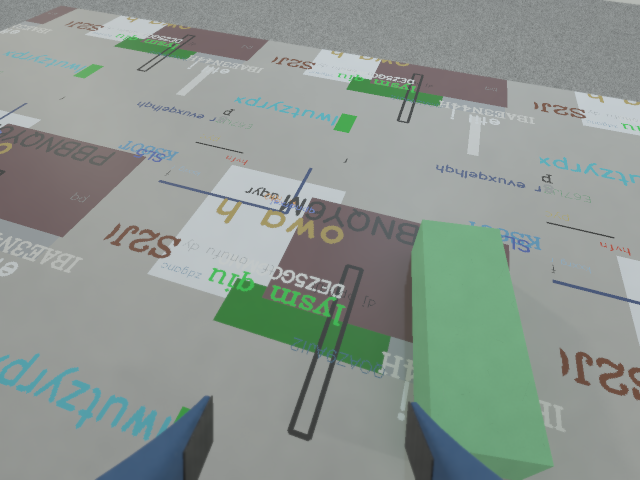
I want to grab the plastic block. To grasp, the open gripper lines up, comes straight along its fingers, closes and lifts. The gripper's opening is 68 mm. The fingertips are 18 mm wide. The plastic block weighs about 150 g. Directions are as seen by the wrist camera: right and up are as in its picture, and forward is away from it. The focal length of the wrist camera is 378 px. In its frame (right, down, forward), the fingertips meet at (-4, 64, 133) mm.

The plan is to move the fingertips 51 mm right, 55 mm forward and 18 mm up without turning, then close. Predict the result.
A finger hits the plastic block on the way in.

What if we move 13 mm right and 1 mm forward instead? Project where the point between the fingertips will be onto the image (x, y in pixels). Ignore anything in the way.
(346, 419)
